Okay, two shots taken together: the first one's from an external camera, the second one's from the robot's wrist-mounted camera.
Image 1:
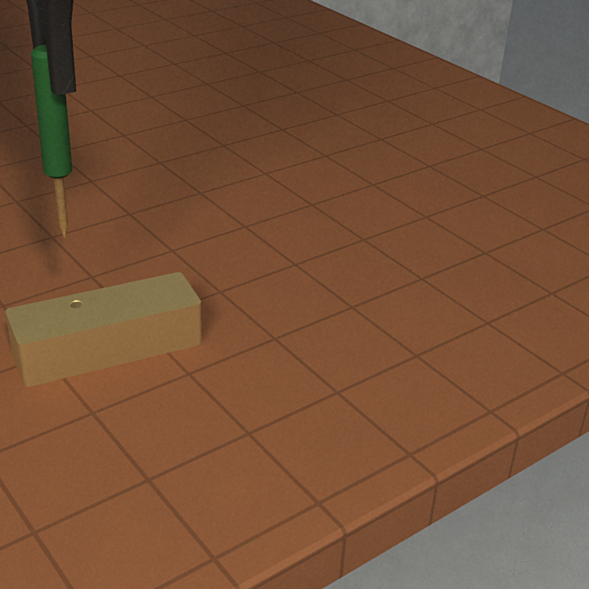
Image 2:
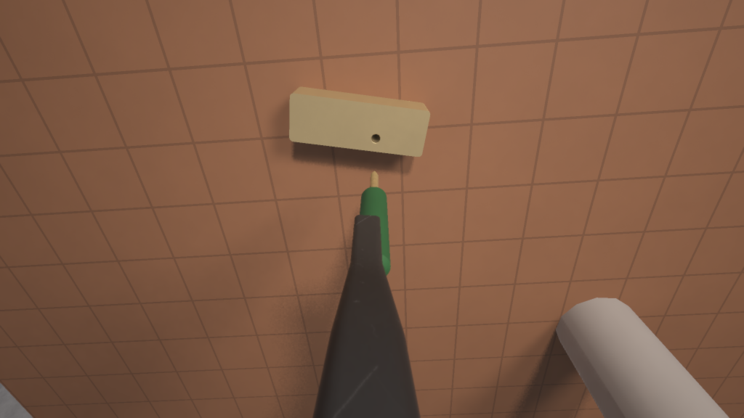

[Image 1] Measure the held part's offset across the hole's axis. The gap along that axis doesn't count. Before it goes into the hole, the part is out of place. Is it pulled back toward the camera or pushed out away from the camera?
Pushed out

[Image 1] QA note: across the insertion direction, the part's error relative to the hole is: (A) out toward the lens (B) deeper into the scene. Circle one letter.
B

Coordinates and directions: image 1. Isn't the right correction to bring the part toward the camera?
Yes

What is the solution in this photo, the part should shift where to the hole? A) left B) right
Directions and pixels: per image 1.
B
